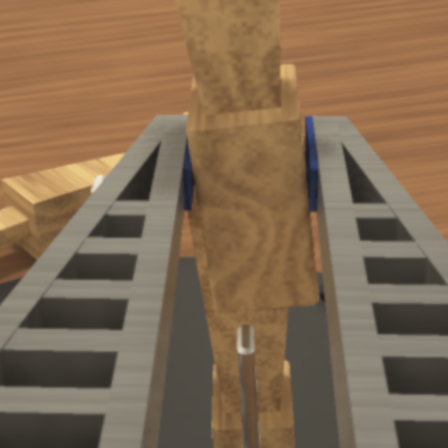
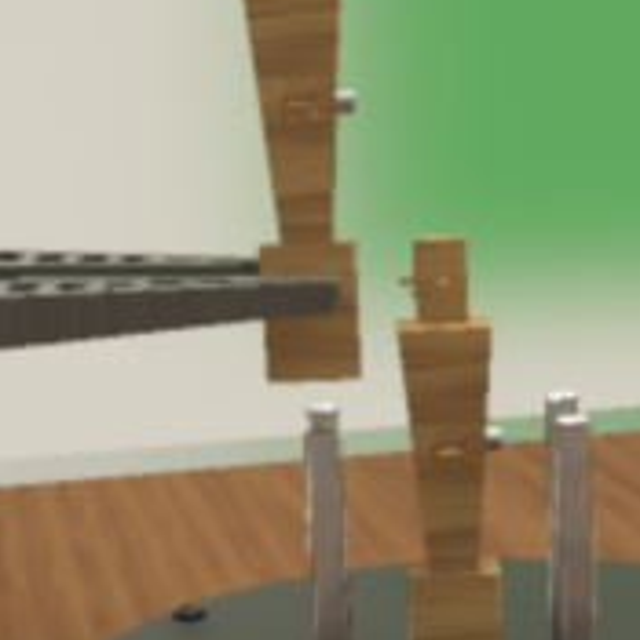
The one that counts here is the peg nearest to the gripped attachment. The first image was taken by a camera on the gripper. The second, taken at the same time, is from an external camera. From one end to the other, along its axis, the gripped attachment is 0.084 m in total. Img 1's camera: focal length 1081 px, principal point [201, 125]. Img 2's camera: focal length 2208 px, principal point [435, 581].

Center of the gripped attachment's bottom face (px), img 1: [266, 272]
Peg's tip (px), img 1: [245, 336]
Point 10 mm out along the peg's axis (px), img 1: [242, 269]
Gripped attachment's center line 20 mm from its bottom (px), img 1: [247, 126]
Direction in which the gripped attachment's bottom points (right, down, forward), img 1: [0.13, 0.90, 0.41]
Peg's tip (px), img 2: [320, 429]
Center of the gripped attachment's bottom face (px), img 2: [315, 379]
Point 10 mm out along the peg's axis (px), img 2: [317, 373]
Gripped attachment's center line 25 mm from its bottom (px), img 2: [306, 236]
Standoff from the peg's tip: 9.6 mm
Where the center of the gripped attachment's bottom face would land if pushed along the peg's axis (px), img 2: [318, 432]
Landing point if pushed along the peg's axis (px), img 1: [268, 336]
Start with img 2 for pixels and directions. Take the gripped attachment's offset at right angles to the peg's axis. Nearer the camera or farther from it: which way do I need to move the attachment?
Farther from it.
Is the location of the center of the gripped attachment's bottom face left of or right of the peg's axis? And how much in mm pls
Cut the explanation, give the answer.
0.4 mm left
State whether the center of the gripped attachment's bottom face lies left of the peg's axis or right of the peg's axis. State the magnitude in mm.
0.4 mm left
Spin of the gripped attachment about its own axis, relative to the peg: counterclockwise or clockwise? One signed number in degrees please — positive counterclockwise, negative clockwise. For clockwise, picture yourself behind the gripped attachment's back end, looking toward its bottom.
-1
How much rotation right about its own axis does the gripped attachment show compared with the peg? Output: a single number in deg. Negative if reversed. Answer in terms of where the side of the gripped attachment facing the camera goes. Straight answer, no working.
-1
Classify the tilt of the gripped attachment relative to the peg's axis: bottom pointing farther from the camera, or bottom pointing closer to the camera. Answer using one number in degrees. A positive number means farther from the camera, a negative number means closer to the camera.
-4
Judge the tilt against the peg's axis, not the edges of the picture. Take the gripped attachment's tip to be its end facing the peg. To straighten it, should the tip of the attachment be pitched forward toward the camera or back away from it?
The tip should be pitched back away from the camera.
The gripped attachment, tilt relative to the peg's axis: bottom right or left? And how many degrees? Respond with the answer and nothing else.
0°
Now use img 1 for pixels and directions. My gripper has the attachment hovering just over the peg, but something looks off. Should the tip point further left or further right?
Further left.
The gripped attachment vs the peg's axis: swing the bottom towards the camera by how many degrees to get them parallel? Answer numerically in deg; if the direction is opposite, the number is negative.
0
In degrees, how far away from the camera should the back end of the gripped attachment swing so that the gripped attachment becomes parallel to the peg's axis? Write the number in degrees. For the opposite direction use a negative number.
0
